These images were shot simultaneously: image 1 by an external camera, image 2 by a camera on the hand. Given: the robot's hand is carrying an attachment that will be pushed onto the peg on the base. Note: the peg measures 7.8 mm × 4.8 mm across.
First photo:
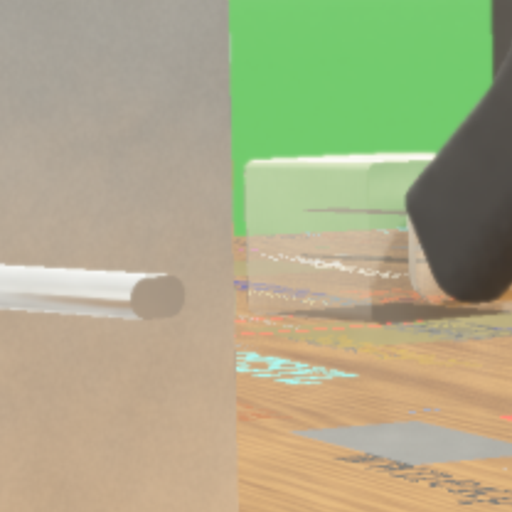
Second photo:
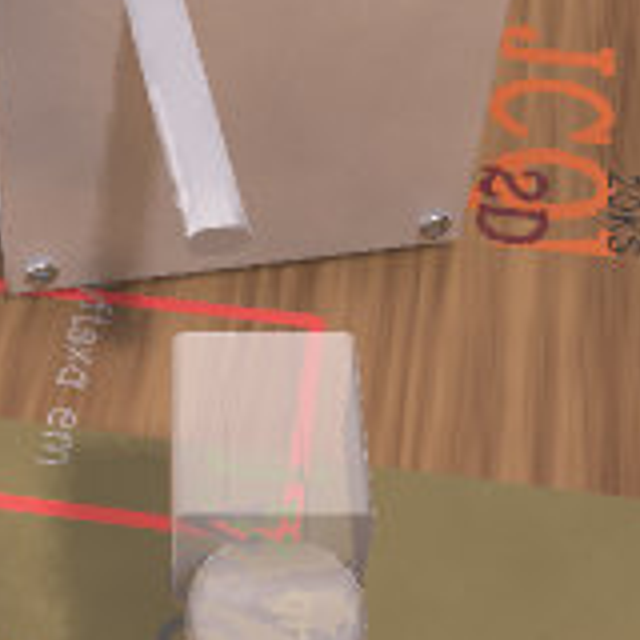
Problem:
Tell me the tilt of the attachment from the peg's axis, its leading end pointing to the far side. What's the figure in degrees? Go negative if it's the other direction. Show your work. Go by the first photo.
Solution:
If it were straight, the attachment would be seen about 42° from end-on
It's seen about 32° from end-on
Its back end leans 42 - 32 = 10° to the near side, so its leading end points to the far side
Final answer: 10
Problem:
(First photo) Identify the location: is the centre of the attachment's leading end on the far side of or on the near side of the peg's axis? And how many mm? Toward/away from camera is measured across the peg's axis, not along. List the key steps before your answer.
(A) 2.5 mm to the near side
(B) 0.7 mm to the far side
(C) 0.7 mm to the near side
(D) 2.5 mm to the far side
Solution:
The first photo: leading end at (322, 232), peg at (158, 297)
The second photo: leading end at (259, 382), peg at (218, 241)
Let g be the gap along the axis, d the offset away from the first photo's camera, and s the offset downward in the first photo
s ≈ -8.0 mm
In the first photo it looks 16.5 mm out along the axis: 0.63 g + 0.78 d + 0.01 s = 16.5
In the second photo it looks 0.3 mm across the axis (right is positive): 0.94 d - 0.33 s = 0.3
Solving: g = 29.4 mm, d = -2.5 mm
Final answer: A
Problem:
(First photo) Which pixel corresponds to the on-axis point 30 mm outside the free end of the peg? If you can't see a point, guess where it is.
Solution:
(338, 309)
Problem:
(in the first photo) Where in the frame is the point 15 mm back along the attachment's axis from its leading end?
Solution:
(401, 236)
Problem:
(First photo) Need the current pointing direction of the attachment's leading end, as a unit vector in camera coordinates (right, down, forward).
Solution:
[-0.63, 0.02, 0.78]
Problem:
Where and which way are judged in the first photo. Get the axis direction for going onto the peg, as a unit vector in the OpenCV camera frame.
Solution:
[-0.75, 0.01, 0.66]
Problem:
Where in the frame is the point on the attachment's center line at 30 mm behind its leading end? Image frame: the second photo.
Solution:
(272, 618)
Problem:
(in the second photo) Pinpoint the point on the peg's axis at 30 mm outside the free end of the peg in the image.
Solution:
(270, 432)
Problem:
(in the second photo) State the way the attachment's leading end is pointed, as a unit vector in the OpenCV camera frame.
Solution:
[0.02, -0.79, 0.62]
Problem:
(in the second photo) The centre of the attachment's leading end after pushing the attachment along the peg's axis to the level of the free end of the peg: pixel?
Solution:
(208, 192)
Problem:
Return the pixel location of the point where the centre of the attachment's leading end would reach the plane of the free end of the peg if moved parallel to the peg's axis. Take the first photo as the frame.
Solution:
(145, 224)
